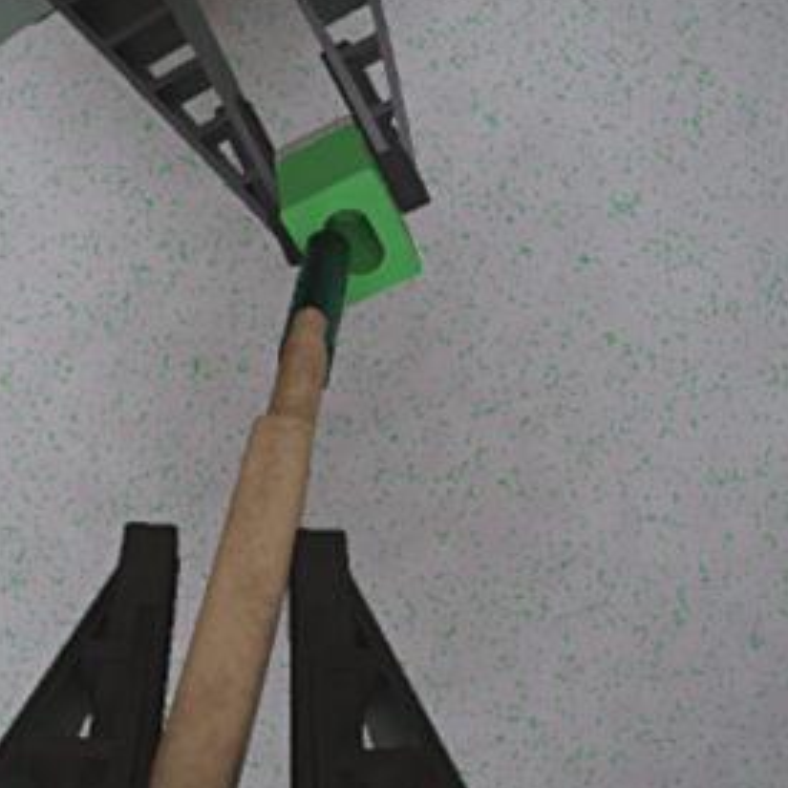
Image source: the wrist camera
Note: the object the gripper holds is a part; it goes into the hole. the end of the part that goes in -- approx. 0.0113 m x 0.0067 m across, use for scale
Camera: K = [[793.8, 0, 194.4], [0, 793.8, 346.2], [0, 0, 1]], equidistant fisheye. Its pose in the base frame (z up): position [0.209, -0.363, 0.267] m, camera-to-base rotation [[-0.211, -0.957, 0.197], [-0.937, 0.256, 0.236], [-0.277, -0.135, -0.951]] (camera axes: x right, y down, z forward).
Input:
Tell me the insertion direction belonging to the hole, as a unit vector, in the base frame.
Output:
[0.71, 0.00, -0.70]

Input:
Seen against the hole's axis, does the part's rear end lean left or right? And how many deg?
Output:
Left, 15°
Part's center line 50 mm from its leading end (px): (256, 564)
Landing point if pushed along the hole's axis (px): (325, 247)

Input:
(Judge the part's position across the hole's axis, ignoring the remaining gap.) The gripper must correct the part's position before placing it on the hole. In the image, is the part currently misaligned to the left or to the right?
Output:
To the left
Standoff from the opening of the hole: 3.5 mm
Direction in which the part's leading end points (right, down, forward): [0.26, -0.70, 0.67]

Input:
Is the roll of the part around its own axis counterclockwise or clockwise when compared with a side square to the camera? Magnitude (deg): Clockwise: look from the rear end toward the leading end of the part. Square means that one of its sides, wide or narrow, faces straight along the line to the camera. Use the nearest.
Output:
Counterclockwise, 5°

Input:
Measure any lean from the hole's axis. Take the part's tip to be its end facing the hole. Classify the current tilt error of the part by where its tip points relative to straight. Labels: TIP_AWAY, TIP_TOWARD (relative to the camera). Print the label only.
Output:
TIP_TOWARD

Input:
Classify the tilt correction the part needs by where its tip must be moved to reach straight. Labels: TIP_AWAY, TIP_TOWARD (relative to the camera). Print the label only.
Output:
TIP_AWAY
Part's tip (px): (327, 259)

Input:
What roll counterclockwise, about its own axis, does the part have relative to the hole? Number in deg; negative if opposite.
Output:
-31
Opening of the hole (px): (354, 242)
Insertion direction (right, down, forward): [0.04, -0.59, 0.81]
